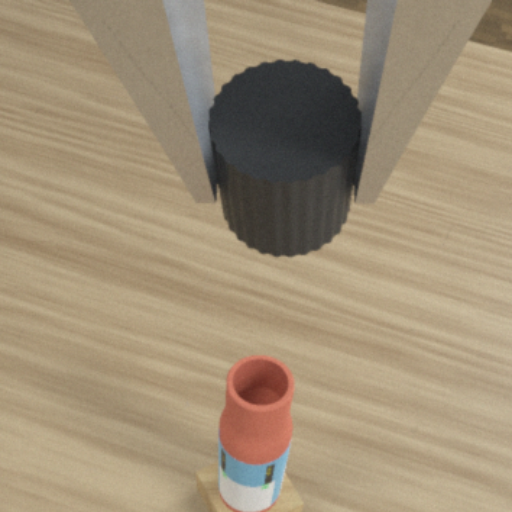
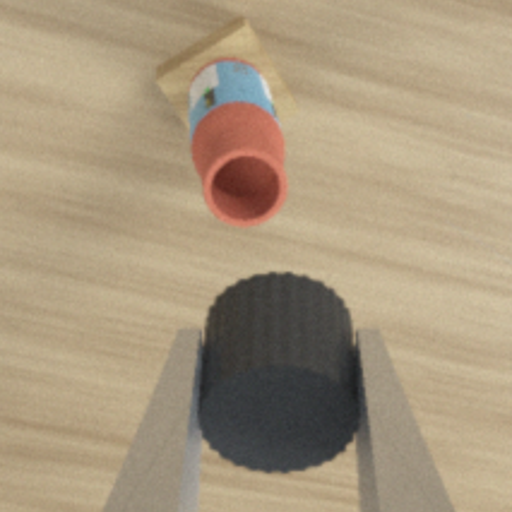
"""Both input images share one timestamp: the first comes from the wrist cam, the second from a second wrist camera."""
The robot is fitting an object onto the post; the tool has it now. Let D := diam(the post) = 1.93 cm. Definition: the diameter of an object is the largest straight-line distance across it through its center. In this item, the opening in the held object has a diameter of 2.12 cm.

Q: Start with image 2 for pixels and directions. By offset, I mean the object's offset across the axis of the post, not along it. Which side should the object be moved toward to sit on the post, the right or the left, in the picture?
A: left
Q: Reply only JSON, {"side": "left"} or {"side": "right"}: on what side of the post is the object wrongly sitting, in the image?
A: {"side": "right"}
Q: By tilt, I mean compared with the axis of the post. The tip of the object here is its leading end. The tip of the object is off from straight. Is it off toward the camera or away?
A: toward
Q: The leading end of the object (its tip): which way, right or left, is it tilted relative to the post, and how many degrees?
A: Right, 8°
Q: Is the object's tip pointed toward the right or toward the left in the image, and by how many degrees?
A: Toward the right, 8°
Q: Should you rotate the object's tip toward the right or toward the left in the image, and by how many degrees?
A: Toward the left, 8°
